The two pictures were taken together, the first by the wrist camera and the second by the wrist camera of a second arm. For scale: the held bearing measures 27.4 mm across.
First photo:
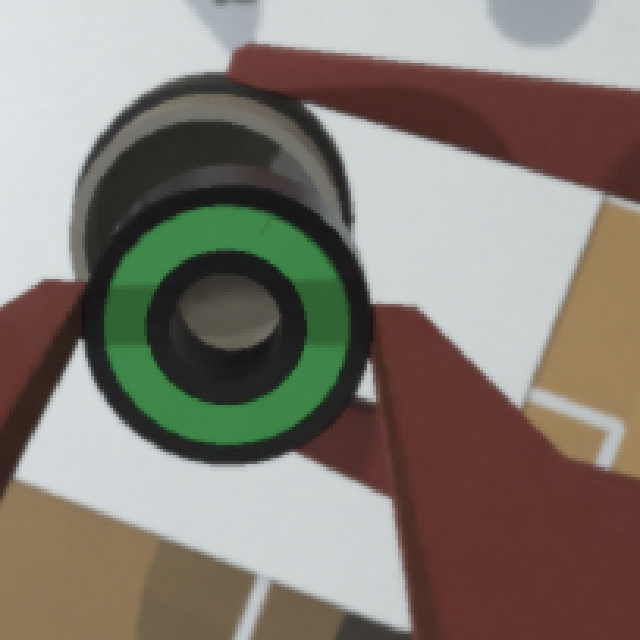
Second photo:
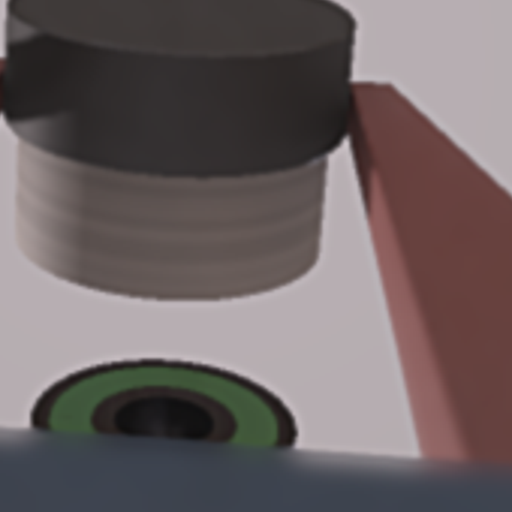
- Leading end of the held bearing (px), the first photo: x=231, y=299
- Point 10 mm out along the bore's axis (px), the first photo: x=200, y=262
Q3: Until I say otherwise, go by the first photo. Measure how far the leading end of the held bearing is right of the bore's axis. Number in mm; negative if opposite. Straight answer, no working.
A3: 3.6
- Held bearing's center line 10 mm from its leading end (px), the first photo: x=227, y=324
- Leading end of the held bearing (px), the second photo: x=164, y=421
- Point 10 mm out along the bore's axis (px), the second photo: x=162, y=326
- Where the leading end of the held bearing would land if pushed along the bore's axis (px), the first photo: x=238, y=261
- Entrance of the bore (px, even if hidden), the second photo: x=167, y=236
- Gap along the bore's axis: 18.6 mm
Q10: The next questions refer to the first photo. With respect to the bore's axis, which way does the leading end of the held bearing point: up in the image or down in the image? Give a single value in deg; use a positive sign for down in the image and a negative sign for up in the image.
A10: 0
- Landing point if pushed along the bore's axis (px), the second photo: x=174, y=252
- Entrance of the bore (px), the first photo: x=206, y=243
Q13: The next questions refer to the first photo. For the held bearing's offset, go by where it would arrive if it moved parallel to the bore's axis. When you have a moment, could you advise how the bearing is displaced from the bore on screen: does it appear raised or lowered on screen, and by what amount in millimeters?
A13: Lowered, 2.0 mm
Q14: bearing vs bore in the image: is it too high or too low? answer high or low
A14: low
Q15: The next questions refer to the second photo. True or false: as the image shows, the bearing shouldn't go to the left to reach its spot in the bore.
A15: False
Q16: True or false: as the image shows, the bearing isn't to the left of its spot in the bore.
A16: True
